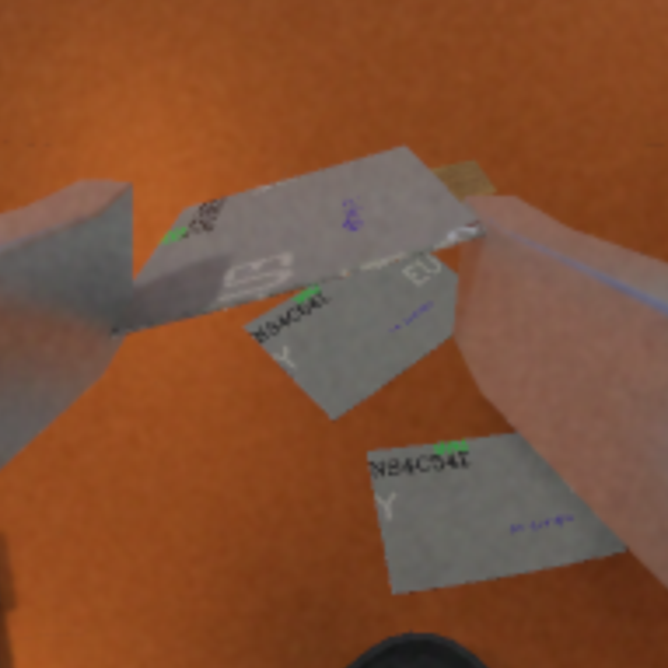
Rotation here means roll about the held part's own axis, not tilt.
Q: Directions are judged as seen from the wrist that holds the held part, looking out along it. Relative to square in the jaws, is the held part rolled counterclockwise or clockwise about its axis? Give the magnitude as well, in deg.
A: 18° counterclockwise
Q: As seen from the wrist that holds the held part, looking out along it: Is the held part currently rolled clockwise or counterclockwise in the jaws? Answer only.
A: counterclockwise
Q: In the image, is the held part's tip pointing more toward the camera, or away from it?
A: away
